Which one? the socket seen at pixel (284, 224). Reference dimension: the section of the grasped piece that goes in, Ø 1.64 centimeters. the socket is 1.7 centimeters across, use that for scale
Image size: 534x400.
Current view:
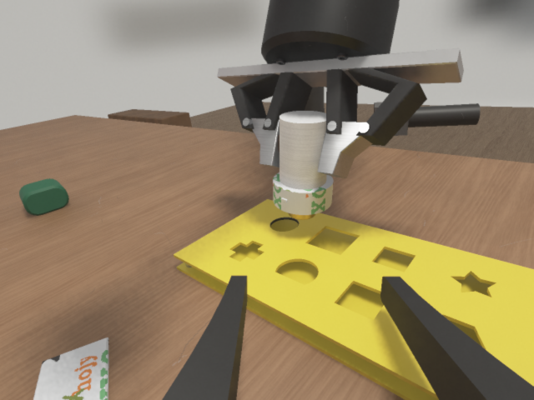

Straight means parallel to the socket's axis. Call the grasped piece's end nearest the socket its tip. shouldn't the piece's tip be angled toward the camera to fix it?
yes
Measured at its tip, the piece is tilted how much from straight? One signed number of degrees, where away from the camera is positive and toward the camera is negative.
+3°
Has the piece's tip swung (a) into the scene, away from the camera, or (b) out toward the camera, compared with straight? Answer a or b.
a
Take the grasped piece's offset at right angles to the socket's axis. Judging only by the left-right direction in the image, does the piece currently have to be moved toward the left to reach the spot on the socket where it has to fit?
Yes
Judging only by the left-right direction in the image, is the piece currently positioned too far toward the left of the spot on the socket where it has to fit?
No
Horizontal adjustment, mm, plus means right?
-11 mm
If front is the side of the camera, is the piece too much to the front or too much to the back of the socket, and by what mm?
Too much to the front, 4 mm.
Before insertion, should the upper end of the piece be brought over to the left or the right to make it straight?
left
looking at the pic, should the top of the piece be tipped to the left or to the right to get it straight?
left
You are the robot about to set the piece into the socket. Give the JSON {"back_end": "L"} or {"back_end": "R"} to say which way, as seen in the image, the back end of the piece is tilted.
{"back_end": "R"}
